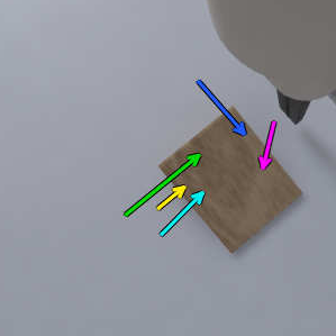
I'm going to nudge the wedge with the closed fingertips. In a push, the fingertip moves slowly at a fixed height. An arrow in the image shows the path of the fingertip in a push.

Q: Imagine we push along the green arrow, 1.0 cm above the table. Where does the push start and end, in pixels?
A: From (126, 214) to (198, 155)

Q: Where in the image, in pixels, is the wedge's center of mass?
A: (223, 171)

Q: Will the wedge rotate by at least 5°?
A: Yes.
